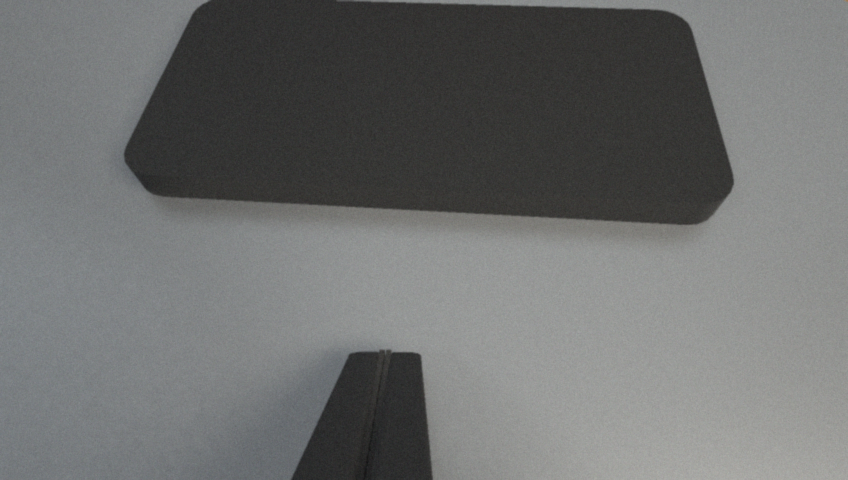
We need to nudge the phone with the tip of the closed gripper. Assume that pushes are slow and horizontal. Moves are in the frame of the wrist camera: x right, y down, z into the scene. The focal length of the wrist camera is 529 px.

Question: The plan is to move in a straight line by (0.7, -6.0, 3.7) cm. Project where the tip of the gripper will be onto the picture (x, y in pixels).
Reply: (425, 94)

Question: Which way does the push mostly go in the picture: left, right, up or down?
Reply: up

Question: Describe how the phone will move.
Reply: It slides along with almost no turn.
